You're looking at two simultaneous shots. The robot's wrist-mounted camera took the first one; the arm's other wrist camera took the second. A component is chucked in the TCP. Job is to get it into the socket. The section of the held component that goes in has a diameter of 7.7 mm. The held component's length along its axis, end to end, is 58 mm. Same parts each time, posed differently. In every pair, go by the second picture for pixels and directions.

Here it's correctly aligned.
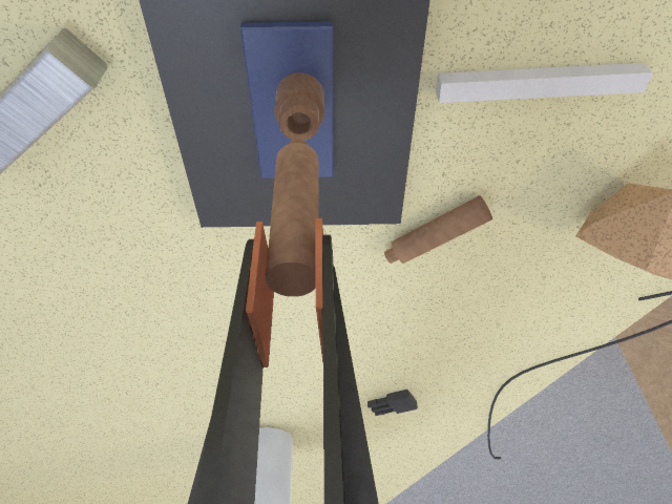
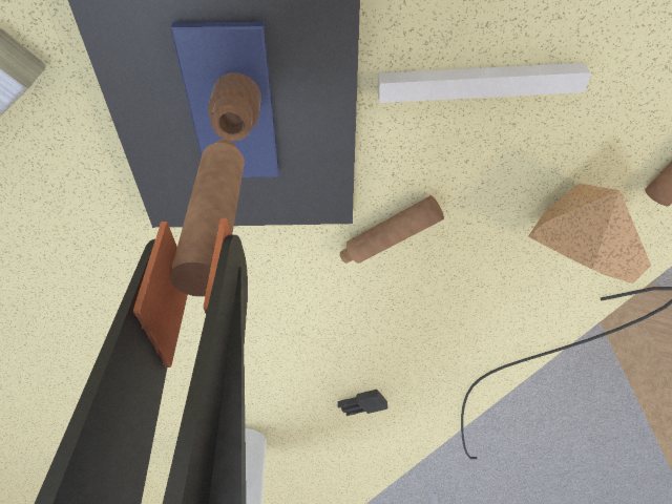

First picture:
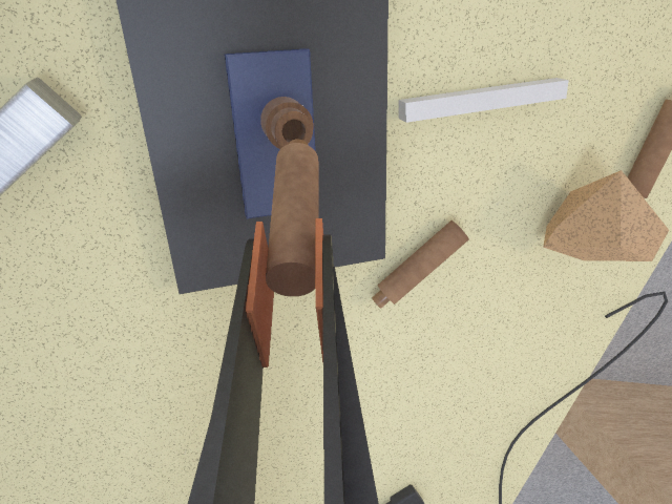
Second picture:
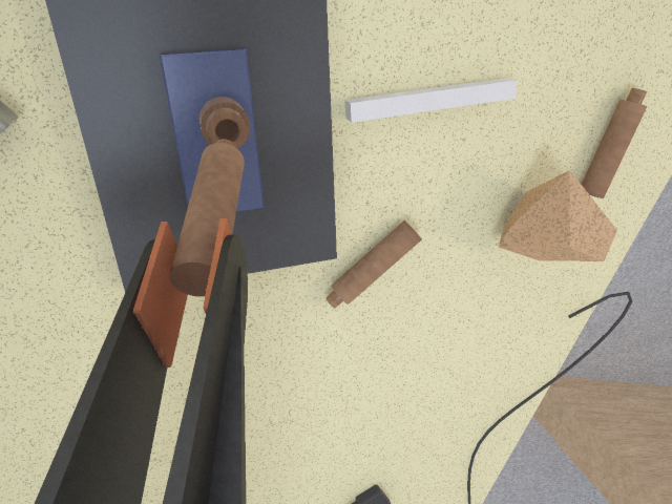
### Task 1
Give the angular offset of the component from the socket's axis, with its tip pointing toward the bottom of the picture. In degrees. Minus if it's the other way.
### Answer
-20

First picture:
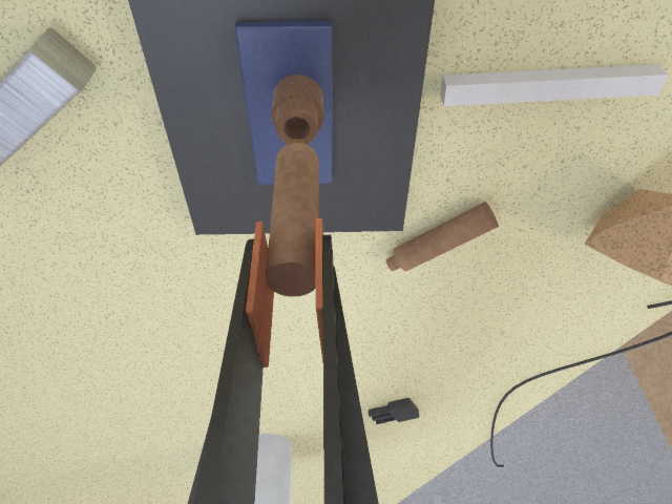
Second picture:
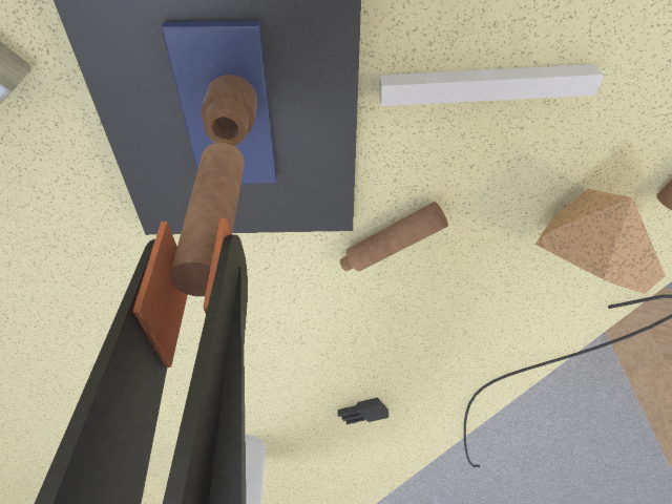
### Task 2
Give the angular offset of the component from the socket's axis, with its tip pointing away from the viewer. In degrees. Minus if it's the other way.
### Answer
0
